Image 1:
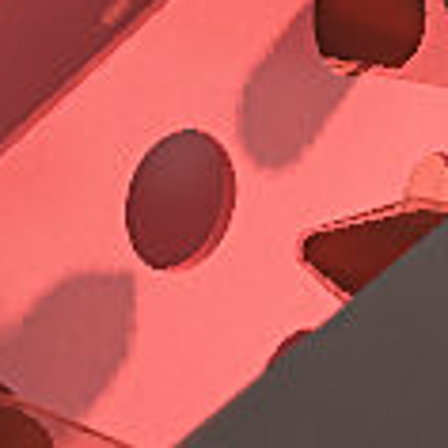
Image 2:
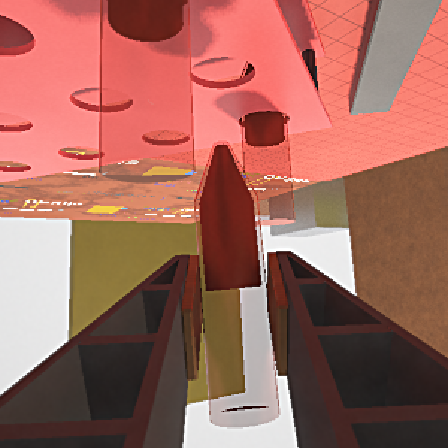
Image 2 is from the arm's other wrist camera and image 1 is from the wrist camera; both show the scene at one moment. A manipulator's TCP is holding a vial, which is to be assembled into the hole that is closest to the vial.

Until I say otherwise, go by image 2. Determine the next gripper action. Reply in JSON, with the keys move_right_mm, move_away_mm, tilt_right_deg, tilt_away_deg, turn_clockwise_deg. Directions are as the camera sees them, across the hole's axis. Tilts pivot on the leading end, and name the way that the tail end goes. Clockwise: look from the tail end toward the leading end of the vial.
{"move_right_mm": 1.3, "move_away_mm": 0.9, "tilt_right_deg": -2, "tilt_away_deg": 0, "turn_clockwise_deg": 0}
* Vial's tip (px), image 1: (305, 247)
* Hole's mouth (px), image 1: (183, 201)
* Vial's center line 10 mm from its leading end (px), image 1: (374, 262)
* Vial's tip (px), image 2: (221, 143)
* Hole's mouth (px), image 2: (222, 73)
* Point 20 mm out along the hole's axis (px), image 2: (225, 144)
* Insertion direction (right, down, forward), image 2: [-0.05, -0.98, 0.20]
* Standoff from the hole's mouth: 20 mm
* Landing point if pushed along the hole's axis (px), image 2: (217, 72)
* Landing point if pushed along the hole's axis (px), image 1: (180, 213)

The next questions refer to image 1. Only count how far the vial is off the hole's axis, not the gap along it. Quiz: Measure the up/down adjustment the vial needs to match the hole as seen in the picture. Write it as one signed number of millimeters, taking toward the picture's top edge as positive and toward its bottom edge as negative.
+2 mm
